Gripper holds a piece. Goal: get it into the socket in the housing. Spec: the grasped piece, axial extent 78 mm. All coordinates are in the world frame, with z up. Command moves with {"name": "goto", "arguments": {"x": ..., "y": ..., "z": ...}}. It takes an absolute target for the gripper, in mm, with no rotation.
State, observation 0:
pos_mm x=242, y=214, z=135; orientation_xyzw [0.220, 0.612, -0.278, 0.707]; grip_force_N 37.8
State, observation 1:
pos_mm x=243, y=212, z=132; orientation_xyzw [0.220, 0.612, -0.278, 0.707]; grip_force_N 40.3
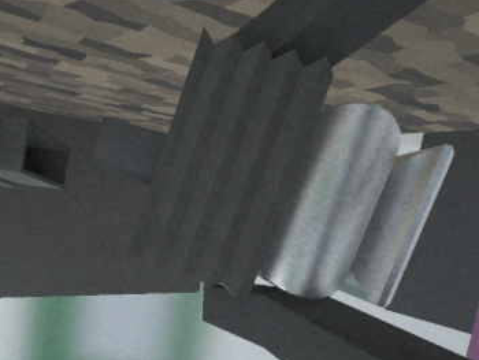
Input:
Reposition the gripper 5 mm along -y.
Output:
{"name": "goto", "arguments": {"x": 243, "y": 207, "z": 132}}
